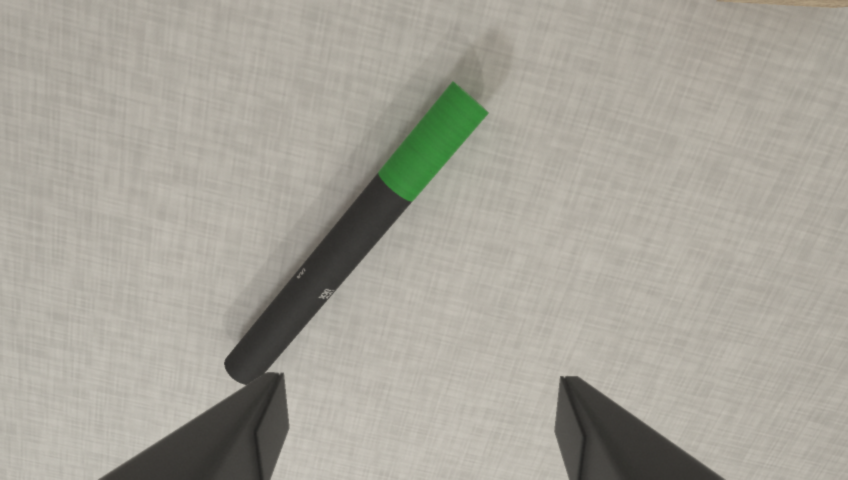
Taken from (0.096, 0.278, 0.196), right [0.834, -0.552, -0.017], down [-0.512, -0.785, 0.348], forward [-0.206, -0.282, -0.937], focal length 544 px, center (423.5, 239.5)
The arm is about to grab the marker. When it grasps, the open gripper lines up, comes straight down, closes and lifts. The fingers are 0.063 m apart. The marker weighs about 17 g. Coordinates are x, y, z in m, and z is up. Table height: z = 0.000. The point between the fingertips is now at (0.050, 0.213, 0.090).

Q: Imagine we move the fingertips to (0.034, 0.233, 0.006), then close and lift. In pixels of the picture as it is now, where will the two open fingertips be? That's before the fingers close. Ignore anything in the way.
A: (277, 242) and (445, 244)

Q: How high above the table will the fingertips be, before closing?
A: 0.006 m

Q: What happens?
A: It's held firmly, and lifts cleanly.

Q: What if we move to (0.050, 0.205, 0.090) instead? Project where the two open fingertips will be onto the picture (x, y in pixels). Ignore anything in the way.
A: (308, 424) and (573, 427)

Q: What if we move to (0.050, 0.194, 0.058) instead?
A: (353, 379) and (565, 382)

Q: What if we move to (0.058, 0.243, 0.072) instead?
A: (255, 255) and (512, 257)

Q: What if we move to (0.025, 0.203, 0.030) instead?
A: (292, 347) and (471, 349)

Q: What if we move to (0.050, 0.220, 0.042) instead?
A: (311, 288) and (513, 290)
